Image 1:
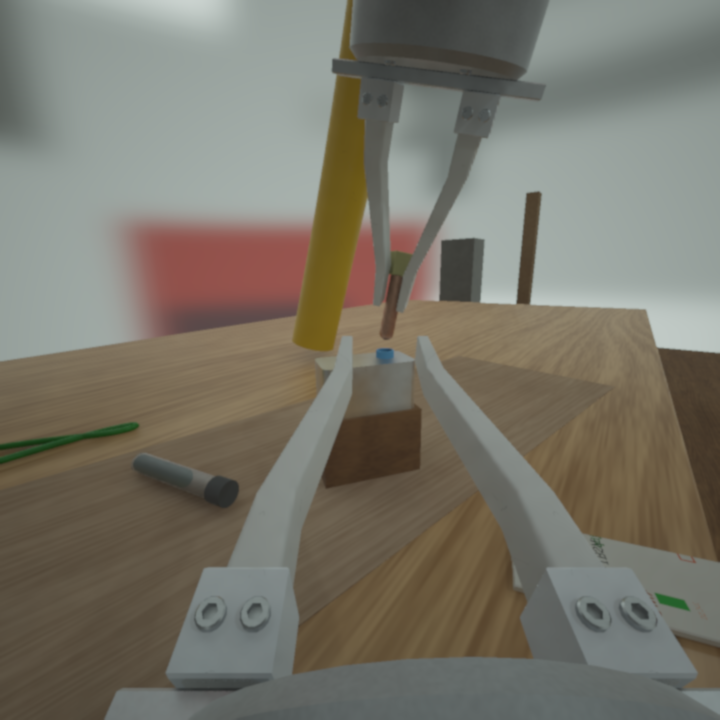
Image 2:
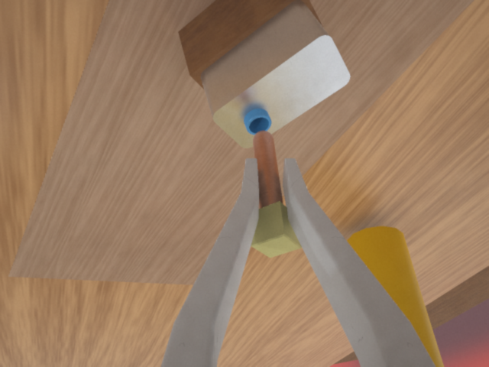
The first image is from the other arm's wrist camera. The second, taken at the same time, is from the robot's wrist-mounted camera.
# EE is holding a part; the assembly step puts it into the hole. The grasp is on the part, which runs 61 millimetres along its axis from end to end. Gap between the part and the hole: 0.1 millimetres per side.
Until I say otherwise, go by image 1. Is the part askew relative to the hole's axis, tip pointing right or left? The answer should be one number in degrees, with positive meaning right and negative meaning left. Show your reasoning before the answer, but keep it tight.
Tip at (385, 339)
50 mm back along its center line: (399, 269)
If it were straight, that would be at (385, 268)
The difference has a component of 14.0 px right
At about 1.46 px/mm, that's 14.0 / 1.46 = 9.6 mm
Its back end leans asin(9.6 / 50) = 11° that way, so its tip points left
Final answer: -11

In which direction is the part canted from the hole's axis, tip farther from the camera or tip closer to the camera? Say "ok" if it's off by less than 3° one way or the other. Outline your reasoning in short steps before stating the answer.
If it were straight, the part would be seen about 79° from end-on
It's seen about 81° from end-on
Its back end leans 81 - 79 = 2° farther from the camera, so its tip points closer to the camera
Final answer: ok

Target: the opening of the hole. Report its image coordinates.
(384, 349)

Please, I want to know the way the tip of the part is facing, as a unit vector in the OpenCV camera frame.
[-0.18, 0.96, 0.22]

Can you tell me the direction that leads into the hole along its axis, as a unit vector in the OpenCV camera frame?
[0.02, 0.97, 0.25]

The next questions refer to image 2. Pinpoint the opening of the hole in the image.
(259, 125)

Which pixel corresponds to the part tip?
(262, 133)

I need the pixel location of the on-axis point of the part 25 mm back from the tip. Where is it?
(267, 174)

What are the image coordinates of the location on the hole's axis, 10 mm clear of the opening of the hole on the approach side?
(264, 138)

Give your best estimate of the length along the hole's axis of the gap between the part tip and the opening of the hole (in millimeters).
7.9

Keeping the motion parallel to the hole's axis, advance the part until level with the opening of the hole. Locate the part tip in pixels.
(258, 123)

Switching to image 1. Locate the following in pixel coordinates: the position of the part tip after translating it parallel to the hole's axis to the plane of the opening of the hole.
(385, 350)
